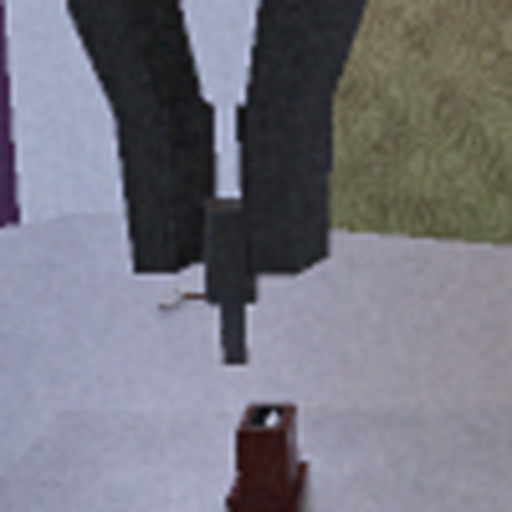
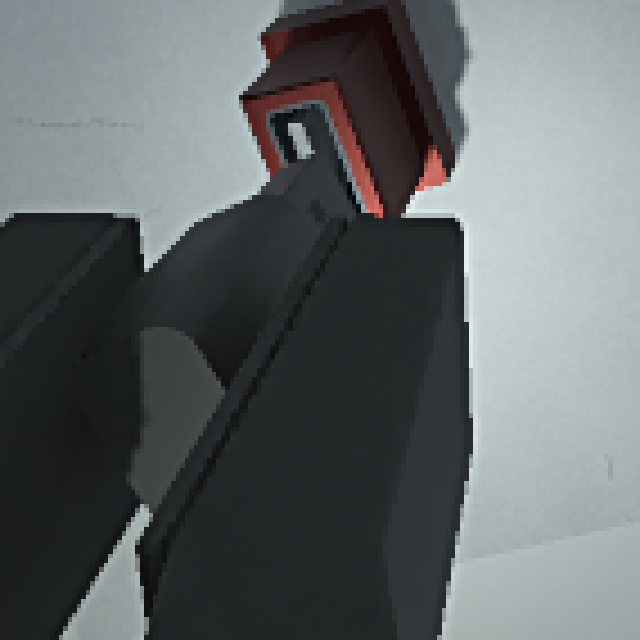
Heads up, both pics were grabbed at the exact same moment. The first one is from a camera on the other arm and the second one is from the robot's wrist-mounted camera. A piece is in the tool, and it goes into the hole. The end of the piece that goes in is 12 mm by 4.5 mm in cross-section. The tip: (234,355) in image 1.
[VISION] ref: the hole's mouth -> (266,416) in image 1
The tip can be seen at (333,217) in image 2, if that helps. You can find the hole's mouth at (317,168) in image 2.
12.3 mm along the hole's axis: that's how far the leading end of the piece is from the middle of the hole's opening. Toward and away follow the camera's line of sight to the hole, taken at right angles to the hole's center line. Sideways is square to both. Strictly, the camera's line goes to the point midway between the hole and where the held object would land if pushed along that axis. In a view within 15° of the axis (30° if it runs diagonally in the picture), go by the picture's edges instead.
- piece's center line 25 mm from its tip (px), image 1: (228,227)
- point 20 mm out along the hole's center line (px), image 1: (261,316)
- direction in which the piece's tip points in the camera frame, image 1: [0.05, 0.95, 0.32]
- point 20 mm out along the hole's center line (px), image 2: (239,283)
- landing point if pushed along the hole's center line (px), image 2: (371,153)
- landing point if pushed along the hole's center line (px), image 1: (237,417)
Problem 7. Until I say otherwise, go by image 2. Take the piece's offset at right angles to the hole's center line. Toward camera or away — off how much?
4.3 mm toward the camera.
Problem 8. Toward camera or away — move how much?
4.3 mm away from the camera.
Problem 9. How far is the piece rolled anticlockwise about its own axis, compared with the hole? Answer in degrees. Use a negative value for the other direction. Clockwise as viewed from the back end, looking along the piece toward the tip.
11
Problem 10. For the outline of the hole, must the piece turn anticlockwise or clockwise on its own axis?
clockwise
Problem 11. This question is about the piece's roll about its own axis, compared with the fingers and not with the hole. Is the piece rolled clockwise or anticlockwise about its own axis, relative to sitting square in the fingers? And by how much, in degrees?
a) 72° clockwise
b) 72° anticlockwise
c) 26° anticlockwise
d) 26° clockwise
c
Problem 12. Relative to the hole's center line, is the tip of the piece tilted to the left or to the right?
right
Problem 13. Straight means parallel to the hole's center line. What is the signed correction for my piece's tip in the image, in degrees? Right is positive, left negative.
-3°
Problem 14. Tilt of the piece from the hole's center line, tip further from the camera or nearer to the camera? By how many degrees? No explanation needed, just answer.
further, 1°
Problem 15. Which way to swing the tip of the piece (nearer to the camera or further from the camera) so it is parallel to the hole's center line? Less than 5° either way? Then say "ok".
ok
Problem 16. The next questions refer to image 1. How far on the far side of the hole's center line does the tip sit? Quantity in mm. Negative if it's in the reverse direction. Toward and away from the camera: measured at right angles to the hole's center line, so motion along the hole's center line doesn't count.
0.6
